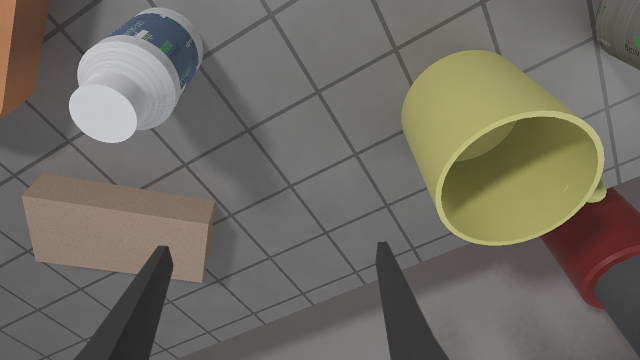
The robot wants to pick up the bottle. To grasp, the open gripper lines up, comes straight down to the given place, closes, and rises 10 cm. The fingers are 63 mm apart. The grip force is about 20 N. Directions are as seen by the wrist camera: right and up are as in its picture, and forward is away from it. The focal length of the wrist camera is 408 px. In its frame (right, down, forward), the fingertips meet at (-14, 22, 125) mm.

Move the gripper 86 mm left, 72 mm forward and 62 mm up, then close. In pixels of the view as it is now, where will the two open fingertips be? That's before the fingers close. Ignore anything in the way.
(46, 98) and (179, 97)

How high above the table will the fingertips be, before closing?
76 mm

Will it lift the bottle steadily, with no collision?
Yes
